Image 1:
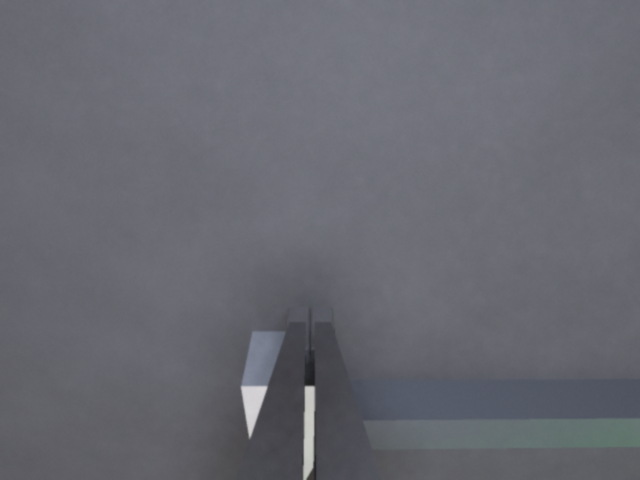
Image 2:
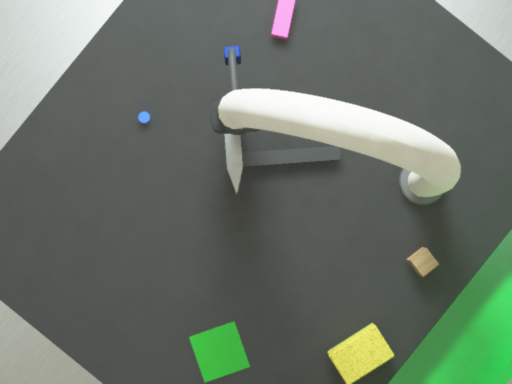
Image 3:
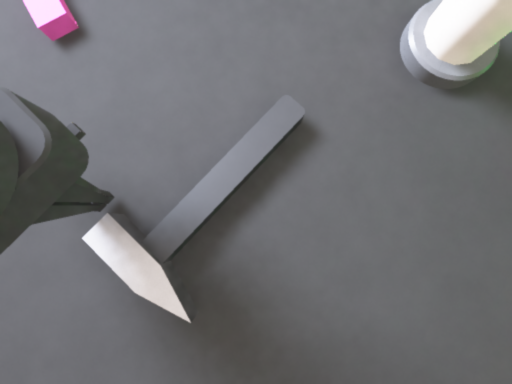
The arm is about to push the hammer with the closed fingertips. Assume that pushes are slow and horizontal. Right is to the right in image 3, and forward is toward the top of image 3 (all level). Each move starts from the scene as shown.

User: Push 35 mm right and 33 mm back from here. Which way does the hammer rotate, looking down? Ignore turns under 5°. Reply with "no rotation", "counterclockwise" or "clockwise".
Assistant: no rotation

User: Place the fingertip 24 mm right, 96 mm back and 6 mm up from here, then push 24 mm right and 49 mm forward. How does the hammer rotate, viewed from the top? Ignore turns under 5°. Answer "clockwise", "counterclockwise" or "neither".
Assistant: neither

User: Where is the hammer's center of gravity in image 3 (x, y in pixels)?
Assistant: [148, 252]

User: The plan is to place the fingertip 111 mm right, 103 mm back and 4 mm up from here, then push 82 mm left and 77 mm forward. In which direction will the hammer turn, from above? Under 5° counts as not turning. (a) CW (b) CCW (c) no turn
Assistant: b

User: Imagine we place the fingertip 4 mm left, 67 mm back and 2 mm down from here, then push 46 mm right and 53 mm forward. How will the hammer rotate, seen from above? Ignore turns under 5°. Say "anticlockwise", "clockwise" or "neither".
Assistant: clockwise

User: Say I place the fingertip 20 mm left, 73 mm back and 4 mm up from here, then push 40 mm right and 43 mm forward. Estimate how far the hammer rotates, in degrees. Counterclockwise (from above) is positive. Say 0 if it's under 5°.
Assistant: -24

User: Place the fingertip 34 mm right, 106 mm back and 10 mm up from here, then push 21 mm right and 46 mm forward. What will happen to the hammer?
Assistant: It slides, and turns counterclockwise by about 20° (seen from above).

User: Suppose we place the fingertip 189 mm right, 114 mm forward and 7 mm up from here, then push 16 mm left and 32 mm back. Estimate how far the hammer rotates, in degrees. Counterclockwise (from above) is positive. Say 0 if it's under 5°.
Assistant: 0

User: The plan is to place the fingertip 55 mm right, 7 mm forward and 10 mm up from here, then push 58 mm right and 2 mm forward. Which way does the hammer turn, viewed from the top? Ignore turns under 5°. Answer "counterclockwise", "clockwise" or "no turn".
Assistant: clockwise

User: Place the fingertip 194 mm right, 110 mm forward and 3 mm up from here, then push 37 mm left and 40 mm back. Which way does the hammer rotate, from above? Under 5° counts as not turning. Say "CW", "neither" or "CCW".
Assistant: neither

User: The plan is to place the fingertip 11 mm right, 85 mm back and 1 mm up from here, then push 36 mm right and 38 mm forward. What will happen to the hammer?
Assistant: It slides along with almost no turn.
